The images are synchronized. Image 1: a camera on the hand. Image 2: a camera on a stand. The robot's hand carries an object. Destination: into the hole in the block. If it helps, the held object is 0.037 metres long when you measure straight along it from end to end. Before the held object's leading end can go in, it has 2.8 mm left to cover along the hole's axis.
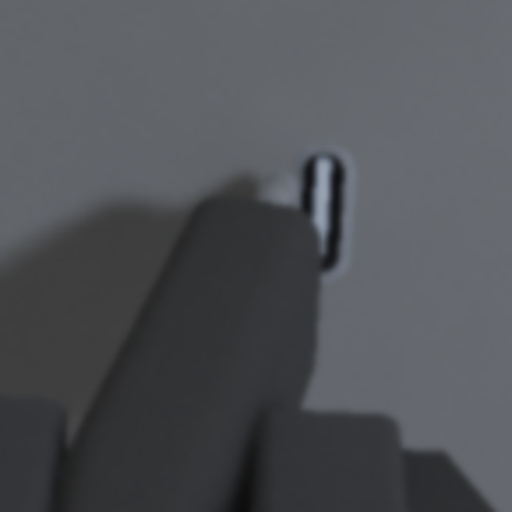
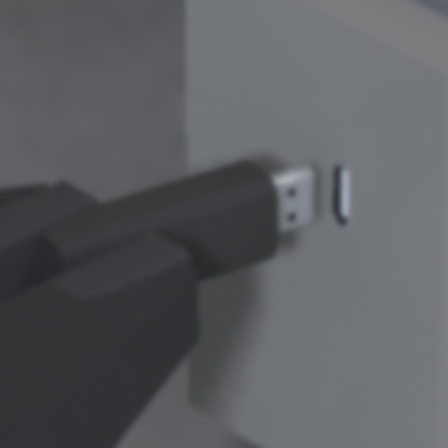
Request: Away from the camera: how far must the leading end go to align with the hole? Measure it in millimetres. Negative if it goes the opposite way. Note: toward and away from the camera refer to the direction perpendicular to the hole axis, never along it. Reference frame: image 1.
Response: +0.4
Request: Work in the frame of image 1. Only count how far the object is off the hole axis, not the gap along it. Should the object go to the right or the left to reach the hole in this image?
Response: The right
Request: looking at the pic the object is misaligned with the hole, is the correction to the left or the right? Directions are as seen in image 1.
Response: to the right
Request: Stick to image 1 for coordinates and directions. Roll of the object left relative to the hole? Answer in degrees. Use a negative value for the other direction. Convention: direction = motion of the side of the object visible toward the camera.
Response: 0
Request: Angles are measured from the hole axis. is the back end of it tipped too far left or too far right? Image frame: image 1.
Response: left
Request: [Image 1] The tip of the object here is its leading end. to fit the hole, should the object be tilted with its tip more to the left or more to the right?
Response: left
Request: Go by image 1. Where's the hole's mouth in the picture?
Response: (321, 213)
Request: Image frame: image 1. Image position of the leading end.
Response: (279, 230)
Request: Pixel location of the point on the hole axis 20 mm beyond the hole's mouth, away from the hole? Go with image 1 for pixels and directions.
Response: (324, 399)
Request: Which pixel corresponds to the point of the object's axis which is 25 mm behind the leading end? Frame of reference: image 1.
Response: (175, 473)
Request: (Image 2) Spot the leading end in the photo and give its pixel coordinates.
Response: (309, 193)
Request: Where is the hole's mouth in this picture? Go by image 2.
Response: (340, 195)
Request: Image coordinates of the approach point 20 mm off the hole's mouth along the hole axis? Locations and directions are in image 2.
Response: (224, 251)
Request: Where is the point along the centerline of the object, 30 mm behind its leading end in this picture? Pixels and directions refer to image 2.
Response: (102, 257)
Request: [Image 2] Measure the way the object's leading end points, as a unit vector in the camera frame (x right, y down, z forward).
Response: [0.84, -0.31, 0.45]
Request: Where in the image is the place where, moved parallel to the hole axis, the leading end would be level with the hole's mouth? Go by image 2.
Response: (325, 185)
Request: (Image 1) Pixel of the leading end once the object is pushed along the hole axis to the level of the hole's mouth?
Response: (279, 207)
